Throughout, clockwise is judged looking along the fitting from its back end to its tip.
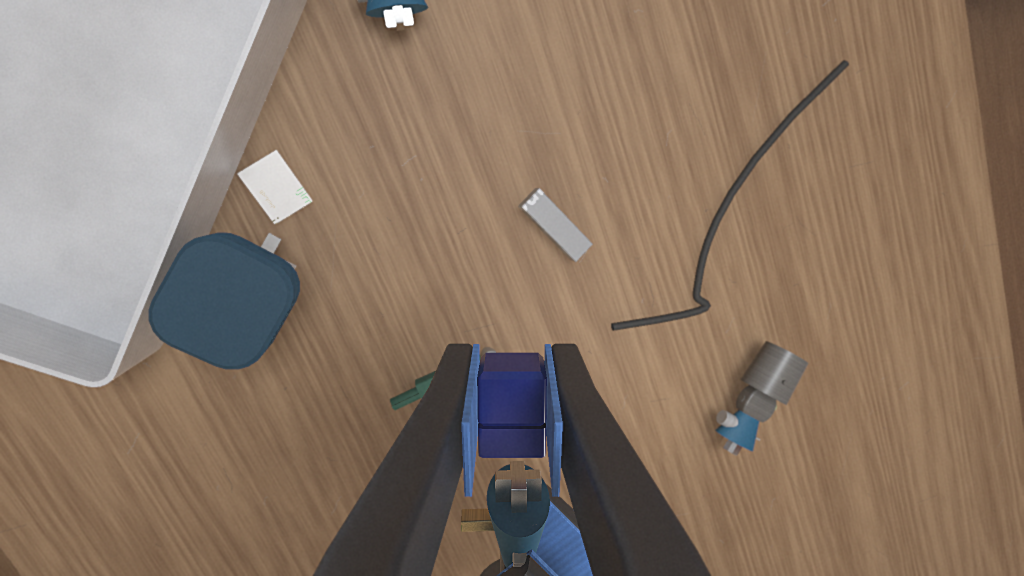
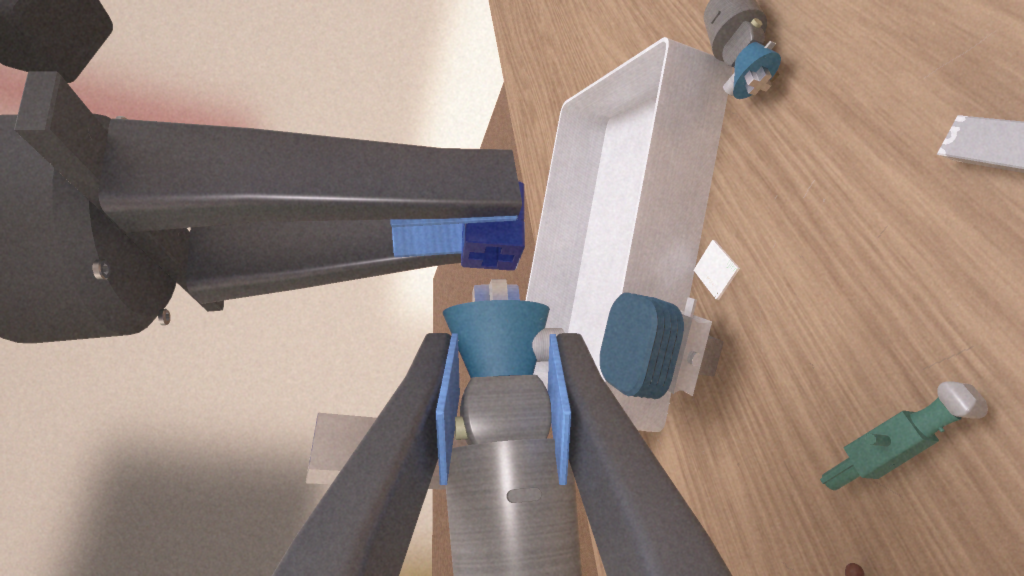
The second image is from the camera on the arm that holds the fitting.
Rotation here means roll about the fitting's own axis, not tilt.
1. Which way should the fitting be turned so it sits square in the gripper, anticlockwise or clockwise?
Anticlockwise
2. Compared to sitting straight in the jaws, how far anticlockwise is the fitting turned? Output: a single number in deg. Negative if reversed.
-10
